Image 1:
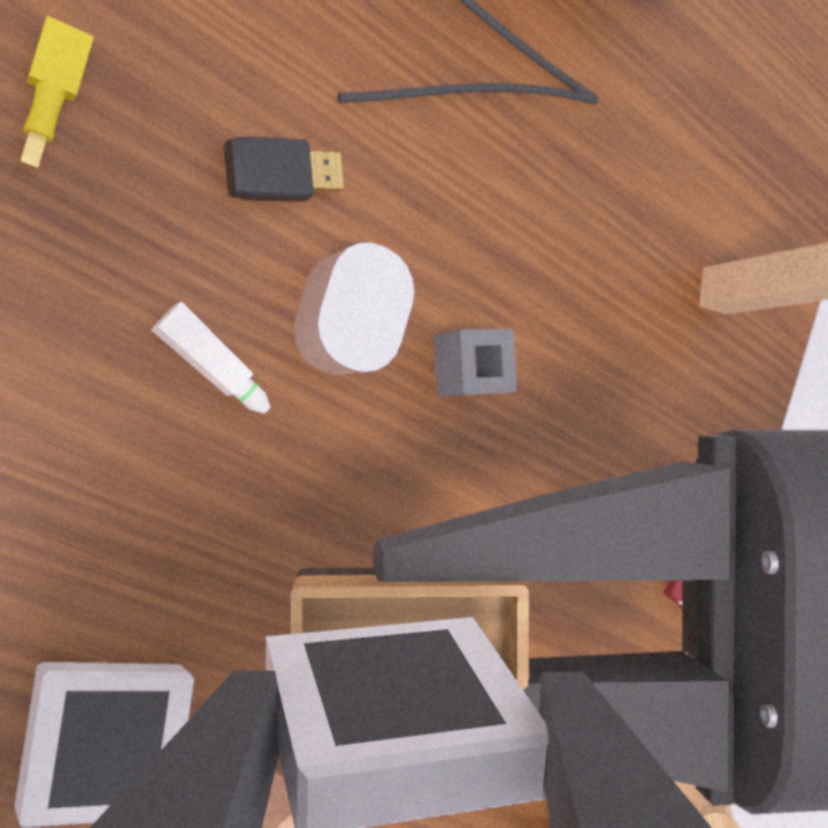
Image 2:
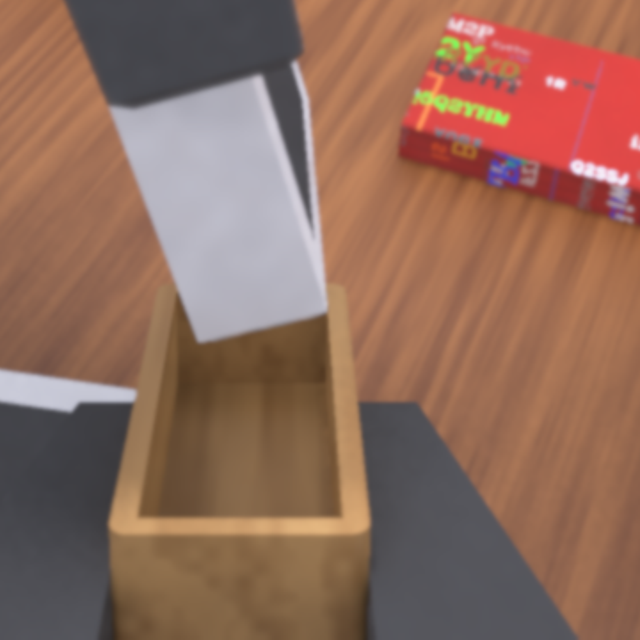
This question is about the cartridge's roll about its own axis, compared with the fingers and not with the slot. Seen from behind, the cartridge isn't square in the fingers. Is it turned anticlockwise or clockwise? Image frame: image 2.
clockwise
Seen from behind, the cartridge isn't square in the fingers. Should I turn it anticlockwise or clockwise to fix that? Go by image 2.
anticlockwise
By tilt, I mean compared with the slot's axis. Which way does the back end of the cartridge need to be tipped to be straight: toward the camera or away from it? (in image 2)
The back end needs to be tipped away from the camera.
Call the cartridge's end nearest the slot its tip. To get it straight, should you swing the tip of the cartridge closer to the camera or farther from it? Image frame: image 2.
closer
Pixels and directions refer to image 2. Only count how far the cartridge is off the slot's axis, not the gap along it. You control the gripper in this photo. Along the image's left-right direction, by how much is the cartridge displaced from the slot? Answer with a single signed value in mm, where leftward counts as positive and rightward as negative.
-1.8 mm
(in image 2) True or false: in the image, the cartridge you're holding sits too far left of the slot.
False
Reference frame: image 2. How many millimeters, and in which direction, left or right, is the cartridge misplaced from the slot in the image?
1.8 mm, right
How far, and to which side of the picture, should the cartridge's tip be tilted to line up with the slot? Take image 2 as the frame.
16° to the left
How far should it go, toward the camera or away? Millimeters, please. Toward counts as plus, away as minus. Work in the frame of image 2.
+9.2 mm
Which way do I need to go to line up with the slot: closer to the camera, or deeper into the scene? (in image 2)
Closer to the camera.
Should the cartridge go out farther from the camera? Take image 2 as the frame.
No
